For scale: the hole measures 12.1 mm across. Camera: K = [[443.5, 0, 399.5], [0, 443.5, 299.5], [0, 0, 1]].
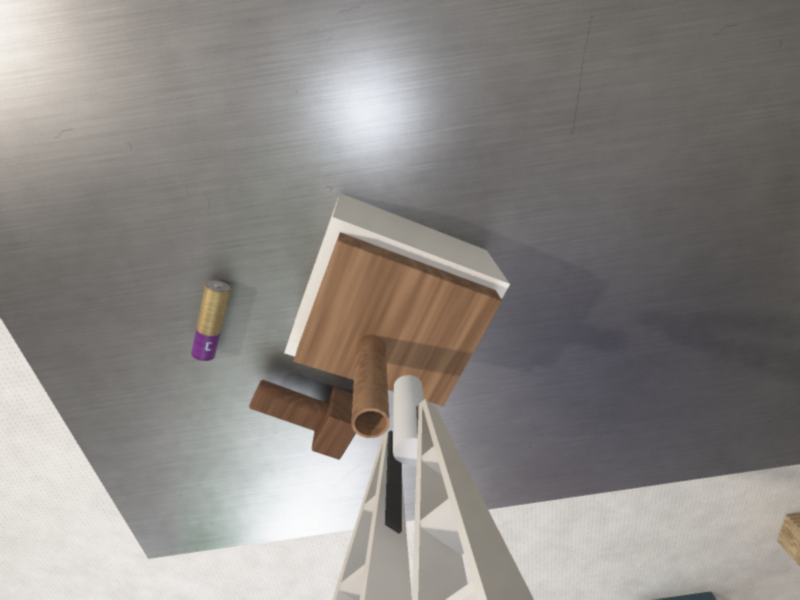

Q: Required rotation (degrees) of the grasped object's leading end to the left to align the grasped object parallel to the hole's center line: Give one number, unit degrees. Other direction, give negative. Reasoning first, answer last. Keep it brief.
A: Leading end at (408, 386)
20 mm back along its center line: (411, 427)
If it were straight, that would be at (412, 424)
The difference has a component of 1.5 px to the left
At about 3.12 px/mm, that's 1.5 / 3.12 = 0.5 mm
Its back end leans asin(0.5 / 20) = 1° that way, so its leading end points to the right
=> +1

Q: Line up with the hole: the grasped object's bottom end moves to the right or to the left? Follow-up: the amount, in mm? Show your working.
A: Leading end at (408, 386), hole at (370, 423)
Gap along the axis ≈ 1.6 mm
Pushed straight in, it lands at (407, 383)
Its miss has a component of 39.0 px to the right
Scale that way ≈ 2.69 px/mm
Offset = 39.0 / 2.69 = 14.5 mm
=> left, 14.5 mm

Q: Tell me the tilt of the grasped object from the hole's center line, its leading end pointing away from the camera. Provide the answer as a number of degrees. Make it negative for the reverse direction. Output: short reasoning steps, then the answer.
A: If it were straight, the grasped object would be seen about 37° from end-on
It's seen about 41° from end-on
Its back end leans 41 - 37 = 4° further from the camera, so its leading end points nearer to the camera
=> -4

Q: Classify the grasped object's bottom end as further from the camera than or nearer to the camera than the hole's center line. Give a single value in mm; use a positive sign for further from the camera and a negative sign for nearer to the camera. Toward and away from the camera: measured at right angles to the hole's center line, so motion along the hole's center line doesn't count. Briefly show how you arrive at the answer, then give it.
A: Leading end at (408, 386), hole at (370, 423)
Gap along the axis ≈ 1.6 mm
Pushed straight in, it lands at (407, 383)
Its miss has a component of 37.8 px nearer to the camera
Scale that way ≈ 2.15 px/mm
Offset = 37.8 / 2.15 = 17.6 mm
=> -17.6
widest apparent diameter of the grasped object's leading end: 28 px
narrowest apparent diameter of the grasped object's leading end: 22 px
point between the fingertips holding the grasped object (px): (408, 422)
